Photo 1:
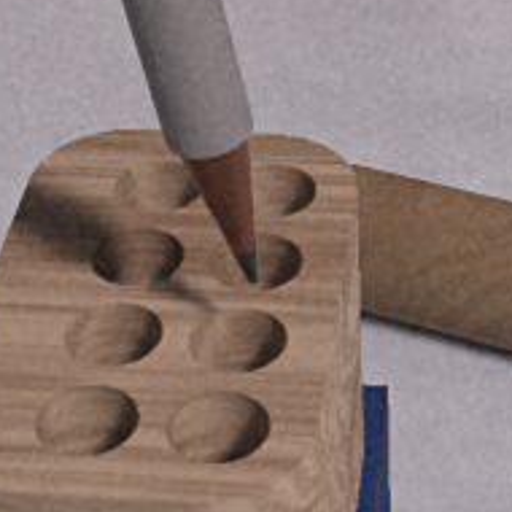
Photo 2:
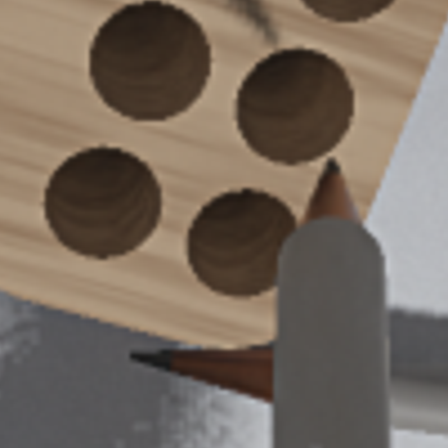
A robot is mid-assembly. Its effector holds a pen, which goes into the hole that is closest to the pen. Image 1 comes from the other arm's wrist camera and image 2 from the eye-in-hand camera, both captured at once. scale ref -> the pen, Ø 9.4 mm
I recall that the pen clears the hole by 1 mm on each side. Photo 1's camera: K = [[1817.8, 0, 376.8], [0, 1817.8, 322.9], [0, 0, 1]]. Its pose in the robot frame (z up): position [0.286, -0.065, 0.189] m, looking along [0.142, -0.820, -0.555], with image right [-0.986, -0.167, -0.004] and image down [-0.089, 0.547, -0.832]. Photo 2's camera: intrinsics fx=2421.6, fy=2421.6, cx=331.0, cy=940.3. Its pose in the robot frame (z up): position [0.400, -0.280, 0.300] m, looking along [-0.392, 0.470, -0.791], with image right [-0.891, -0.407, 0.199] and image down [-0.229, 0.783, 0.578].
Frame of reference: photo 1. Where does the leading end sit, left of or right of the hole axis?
right

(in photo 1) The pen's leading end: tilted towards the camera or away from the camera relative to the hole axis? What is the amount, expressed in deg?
away, 1°

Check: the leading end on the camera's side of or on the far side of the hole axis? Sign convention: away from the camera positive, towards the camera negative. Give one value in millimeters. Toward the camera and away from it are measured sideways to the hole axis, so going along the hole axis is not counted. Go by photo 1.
-1.0

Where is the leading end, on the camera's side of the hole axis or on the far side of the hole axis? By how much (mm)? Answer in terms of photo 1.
camera's side, 1.0 mm

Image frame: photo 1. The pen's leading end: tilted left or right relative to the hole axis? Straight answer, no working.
right
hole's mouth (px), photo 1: [237, 339]
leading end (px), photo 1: [253, 281]
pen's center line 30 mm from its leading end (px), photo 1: [189, 60]
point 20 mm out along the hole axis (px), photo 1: [226, 199]
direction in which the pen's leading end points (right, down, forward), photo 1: [0.17, 0.72, 0.67]
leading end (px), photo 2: [331, 161]
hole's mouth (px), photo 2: [295, 107]
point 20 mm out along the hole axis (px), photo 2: [328, 200]
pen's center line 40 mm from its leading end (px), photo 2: [331, 377]
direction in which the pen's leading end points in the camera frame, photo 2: [0.00, -0.67, 0.74]
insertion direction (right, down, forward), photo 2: [-0.16, -0.67, 0.73]
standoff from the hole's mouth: 9.2 mm
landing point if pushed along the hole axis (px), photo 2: [316, 120]
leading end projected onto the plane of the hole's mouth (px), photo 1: [257, 344]

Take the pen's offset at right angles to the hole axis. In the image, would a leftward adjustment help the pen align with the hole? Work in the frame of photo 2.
Yes
